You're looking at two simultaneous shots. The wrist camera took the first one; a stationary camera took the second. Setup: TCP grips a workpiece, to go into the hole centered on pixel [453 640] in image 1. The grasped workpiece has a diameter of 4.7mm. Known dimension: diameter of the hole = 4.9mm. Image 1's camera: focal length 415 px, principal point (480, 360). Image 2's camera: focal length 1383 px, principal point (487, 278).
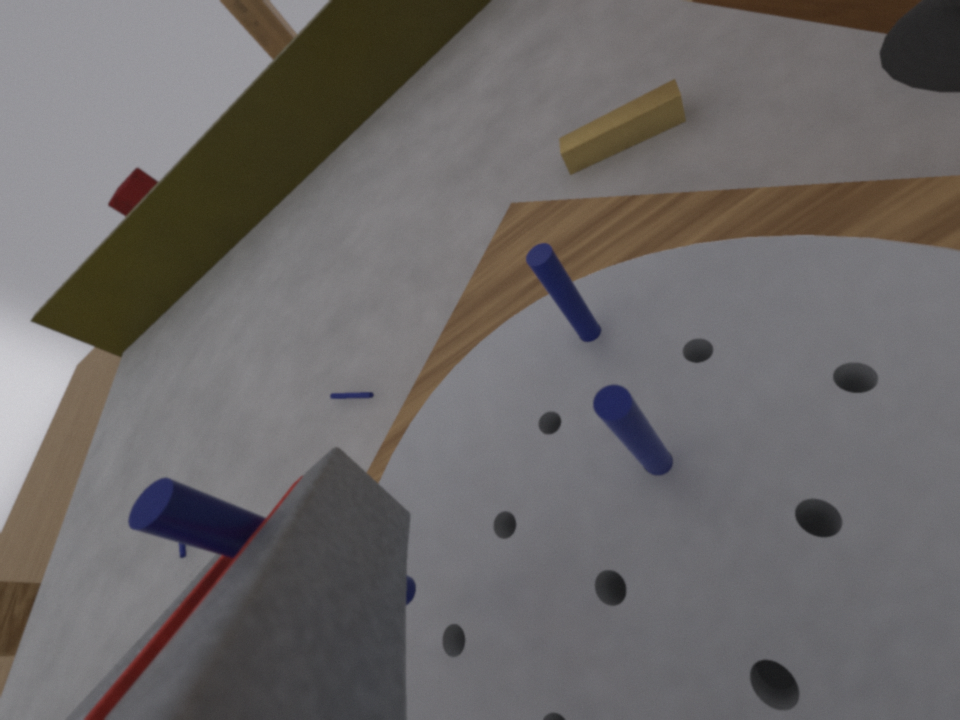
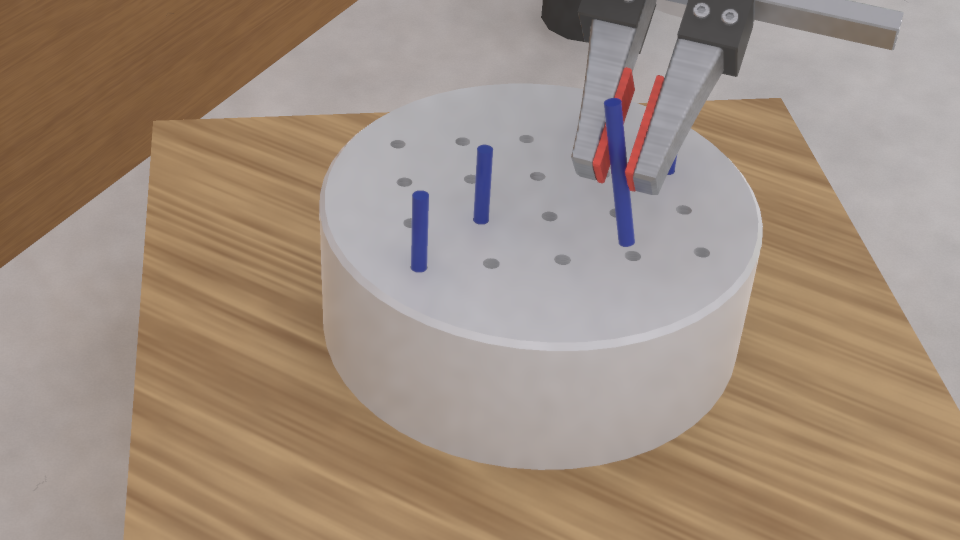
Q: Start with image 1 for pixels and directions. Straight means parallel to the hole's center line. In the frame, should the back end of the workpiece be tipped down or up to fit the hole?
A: down

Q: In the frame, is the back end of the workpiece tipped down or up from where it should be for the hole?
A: up

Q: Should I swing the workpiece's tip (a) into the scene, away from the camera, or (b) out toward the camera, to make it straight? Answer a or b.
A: b

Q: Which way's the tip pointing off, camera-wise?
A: Away from the camera.

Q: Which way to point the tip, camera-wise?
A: Toward the camera.

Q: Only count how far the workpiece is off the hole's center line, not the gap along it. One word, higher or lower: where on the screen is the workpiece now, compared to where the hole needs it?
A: higher

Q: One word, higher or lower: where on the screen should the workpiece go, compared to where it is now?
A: lower

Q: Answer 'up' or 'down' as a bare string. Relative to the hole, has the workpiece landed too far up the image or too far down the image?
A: up

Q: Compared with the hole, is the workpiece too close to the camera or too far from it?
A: Too far

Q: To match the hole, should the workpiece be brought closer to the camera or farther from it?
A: Closer
